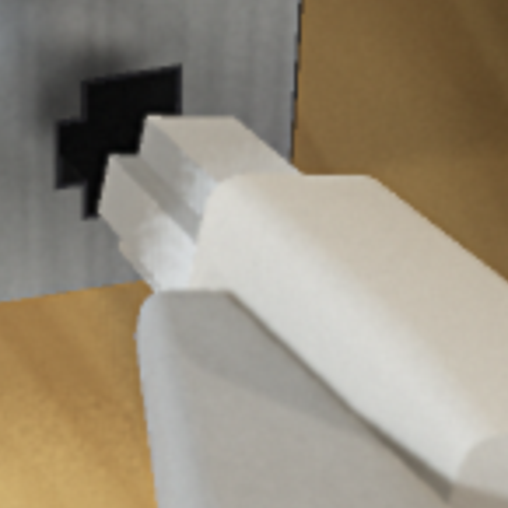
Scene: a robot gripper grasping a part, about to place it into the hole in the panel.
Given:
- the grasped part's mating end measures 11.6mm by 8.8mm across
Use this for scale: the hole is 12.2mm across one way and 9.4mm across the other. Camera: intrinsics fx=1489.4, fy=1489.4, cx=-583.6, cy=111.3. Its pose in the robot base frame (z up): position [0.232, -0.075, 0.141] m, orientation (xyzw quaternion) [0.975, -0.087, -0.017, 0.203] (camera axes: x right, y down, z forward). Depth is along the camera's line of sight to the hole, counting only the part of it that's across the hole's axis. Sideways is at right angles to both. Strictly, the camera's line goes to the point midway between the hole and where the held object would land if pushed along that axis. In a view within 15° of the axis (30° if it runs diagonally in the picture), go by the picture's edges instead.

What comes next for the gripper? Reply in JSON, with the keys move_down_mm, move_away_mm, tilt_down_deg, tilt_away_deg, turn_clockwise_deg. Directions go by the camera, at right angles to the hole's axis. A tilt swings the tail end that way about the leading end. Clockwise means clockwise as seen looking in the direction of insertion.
{"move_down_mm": 0.1, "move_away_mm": 0.0, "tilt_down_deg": -1, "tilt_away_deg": 1, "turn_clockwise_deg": -10}

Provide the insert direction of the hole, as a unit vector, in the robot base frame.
[0.00, 0.00, -1.00]

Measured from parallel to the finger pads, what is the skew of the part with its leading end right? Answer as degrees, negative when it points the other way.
1

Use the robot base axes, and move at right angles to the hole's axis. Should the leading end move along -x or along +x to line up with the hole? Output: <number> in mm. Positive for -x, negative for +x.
0.1

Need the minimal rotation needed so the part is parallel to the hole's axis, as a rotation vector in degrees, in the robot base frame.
[0, 1, 0]

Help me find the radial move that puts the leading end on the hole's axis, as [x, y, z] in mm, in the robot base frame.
[-0.1, 0.0, 0.0]

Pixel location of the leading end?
(173, 182)

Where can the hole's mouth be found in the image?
(130, 143)

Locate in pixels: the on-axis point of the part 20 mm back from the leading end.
(307, 317)

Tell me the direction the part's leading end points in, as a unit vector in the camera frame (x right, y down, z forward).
[0.02, -0.40, 0.92]

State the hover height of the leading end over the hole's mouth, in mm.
7.4

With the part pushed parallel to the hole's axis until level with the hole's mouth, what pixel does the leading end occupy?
(131, 143)

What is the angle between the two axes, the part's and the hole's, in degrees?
1
